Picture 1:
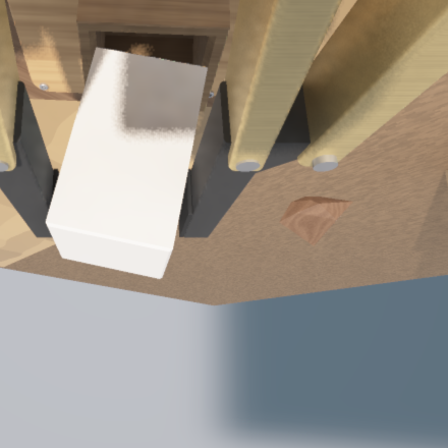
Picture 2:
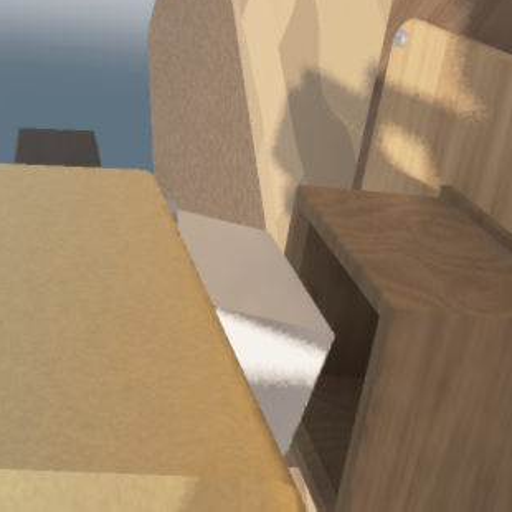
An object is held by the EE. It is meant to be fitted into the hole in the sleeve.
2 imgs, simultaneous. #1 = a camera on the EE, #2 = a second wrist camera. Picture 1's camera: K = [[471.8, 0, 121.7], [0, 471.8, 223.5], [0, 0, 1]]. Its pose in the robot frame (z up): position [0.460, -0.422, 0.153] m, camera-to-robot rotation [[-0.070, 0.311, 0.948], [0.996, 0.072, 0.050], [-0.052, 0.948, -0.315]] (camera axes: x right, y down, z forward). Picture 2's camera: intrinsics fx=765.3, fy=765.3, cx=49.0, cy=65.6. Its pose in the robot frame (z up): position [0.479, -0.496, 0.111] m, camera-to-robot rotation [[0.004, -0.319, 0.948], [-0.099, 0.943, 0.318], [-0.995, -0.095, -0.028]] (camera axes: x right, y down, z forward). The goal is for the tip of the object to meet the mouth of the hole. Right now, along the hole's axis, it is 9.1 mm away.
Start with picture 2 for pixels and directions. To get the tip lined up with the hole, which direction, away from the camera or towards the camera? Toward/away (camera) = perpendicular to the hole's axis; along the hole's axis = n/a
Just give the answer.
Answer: Away
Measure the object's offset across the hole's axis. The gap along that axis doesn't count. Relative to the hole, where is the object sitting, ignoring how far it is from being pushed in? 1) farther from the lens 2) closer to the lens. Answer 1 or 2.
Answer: 2
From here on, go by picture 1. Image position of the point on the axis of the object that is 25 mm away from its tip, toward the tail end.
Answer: (132, 157)
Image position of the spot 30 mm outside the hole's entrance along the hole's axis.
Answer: (145, 153)
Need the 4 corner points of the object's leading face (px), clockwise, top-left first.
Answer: (99, 47), (205, 66), (190, 124), (103, 107)
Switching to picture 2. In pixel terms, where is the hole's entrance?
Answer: (313, 348)
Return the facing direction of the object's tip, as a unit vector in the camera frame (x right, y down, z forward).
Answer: [0.97, 0.25, 0.08]
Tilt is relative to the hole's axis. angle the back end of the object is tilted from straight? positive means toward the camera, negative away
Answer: +6°
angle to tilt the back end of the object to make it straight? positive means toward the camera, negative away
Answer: -6°
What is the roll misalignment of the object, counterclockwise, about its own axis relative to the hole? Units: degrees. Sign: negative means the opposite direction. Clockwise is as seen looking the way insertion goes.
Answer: 0
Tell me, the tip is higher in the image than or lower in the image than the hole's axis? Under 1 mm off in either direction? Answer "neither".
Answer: Lower
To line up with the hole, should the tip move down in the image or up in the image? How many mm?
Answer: 2.3 mm up
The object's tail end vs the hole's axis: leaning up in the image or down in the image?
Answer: Up
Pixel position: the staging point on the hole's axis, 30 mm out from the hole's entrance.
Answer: (147, 334)
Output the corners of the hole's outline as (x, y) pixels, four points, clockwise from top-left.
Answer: (300, 219), (372, 319), (329, 503), (270, 370)
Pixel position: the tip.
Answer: (269, 359)
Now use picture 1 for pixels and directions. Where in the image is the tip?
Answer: (148, 89)
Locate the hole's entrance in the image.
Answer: (148, 73)
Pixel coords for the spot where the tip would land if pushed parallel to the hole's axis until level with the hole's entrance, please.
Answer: (149, 65)
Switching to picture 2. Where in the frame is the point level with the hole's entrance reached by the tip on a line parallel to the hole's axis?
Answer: (321, 363)
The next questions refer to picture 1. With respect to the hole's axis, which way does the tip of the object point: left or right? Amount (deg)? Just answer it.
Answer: 9° right
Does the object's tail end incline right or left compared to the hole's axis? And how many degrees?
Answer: 9° left
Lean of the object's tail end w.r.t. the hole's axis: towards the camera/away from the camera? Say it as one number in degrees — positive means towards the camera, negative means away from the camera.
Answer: 1
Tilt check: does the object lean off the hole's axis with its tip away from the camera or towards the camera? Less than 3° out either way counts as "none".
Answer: none
